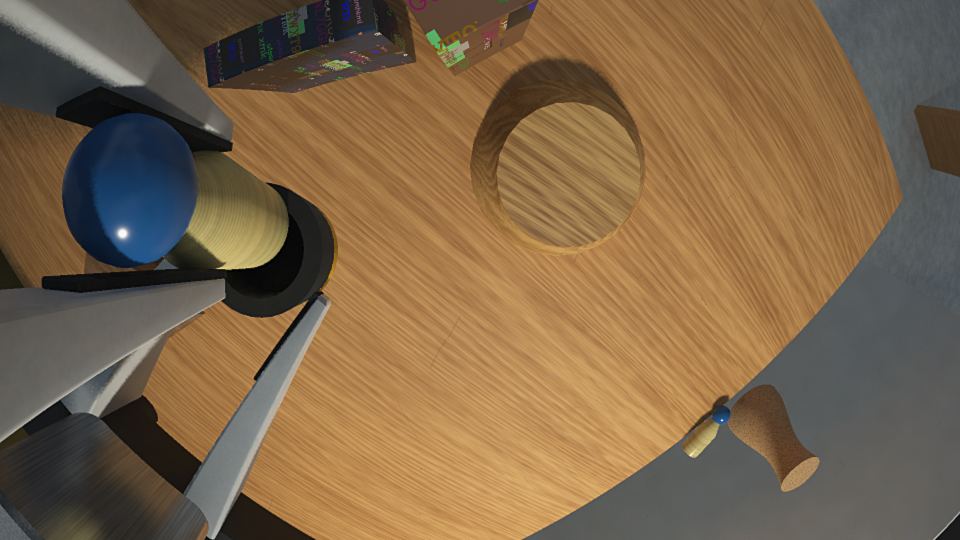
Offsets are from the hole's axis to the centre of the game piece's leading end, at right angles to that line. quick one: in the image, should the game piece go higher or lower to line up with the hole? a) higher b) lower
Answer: b

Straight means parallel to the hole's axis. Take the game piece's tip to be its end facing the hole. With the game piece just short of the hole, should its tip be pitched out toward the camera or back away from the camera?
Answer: Out toward the camera

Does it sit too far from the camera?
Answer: Yes.

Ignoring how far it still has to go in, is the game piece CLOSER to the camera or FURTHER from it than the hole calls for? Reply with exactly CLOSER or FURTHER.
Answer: FURTHER

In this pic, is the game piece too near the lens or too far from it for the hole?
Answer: Too far
